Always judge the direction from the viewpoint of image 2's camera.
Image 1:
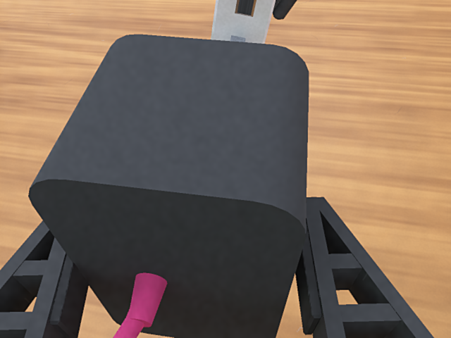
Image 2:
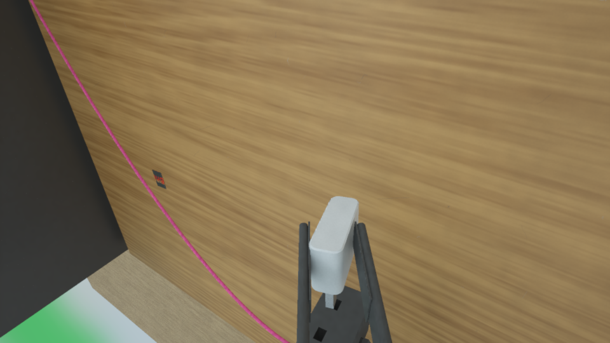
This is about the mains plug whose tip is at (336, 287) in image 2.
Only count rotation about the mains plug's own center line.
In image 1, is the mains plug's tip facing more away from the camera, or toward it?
Toward
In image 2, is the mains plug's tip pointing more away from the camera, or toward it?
Away
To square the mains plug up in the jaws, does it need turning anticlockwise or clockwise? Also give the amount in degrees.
Anticlockwise, 19°
